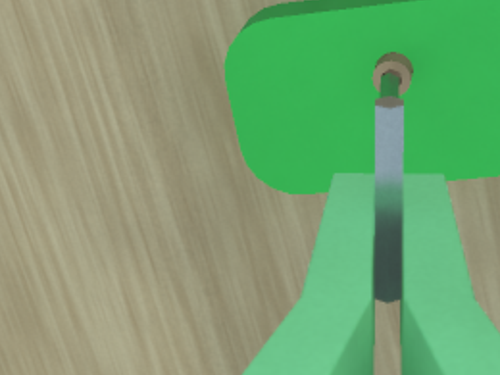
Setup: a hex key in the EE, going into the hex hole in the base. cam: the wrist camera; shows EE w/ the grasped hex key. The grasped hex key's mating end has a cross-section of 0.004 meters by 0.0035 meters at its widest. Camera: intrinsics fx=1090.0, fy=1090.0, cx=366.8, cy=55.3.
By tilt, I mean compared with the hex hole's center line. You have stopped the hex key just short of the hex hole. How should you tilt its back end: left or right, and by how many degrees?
Left, 5°

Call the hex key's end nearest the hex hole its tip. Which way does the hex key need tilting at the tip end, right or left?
Right

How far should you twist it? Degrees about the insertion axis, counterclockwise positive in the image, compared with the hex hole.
+9

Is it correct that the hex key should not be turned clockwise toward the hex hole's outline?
Yes

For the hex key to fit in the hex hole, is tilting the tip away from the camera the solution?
No
